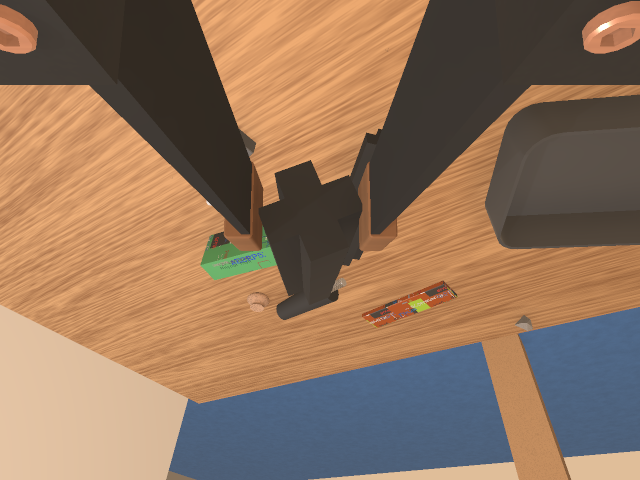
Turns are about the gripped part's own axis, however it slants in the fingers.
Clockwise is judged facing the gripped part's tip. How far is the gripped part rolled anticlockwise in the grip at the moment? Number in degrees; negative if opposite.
-22
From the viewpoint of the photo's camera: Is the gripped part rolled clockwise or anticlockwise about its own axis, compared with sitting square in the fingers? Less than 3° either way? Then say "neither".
Anticlockwise
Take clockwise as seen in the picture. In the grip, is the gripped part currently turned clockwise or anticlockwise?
Anticlockwise
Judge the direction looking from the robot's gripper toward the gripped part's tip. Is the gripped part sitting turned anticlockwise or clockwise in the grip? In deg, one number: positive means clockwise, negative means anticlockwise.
-22
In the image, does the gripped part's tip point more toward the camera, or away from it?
Away
